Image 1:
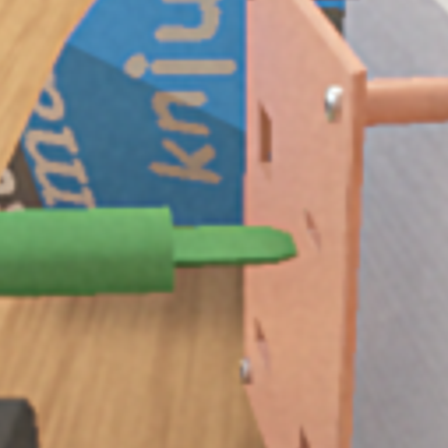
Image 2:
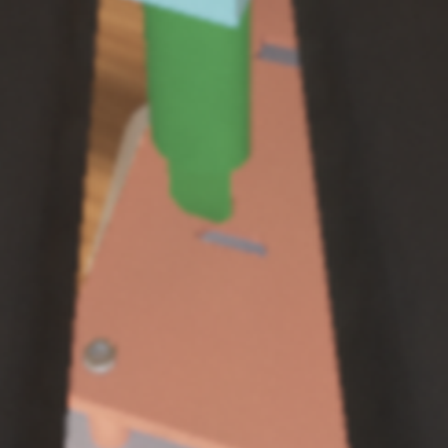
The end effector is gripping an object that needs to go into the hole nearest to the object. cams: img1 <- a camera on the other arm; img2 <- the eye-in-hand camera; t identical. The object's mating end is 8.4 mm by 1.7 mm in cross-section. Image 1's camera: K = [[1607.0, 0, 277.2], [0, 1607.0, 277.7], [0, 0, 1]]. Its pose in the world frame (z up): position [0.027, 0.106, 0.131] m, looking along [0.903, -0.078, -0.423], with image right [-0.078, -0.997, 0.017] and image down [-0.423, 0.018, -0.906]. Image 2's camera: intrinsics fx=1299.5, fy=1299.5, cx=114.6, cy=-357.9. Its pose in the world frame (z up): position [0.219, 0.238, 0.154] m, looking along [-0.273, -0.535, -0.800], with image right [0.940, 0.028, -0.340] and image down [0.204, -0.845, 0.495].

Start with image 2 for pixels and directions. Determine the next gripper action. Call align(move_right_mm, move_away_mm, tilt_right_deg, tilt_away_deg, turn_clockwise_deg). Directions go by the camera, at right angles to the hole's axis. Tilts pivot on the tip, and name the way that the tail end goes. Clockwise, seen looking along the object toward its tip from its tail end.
align(3.7, -1.2, -1, 2, -3)
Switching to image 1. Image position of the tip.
(294, 246)
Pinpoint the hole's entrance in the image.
(313, 232)
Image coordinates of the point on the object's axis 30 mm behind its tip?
(36, 253)
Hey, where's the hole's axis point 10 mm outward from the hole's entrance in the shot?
(230, 237)
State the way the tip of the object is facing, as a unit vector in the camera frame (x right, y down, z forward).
[0.99, -0.03, 0.16]
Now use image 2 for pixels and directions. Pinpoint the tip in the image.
(202, 215)
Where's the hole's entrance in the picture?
(233, 237)
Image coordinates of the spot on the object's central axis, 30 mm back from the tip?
(197, 53)
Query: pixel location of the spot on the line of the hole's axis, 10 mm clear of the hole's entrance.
(230, 186)
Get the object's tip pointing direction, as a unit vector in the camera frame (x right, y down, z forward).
[0.06, 0.85, 0.53]
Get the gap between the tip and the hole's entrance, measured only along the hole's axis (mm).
3.0 mm
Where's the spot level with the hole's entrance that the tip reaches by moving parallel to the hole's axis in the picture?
(203, 230)
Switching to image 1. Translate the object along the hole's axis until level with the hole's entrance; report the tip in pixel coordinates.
(319, 244)
